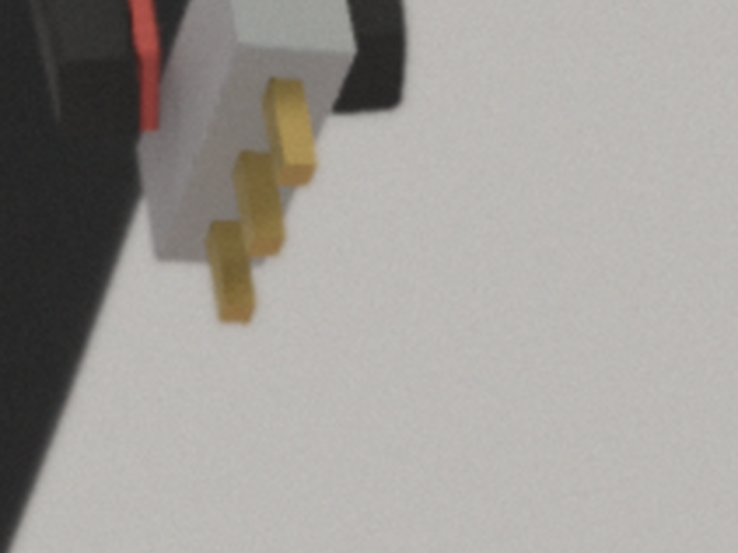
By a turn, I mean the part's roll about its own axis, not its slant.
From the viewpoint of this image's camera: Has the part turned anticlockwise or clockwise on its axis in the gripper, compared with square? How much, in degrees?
Clockwise, 15 deg
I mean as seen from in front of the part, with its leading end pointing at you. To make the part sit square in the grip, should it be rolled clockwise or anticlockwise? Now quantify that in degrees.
Anticlockwise, 15 deg
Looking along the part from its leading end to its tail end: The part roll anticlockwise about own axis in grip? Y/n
No
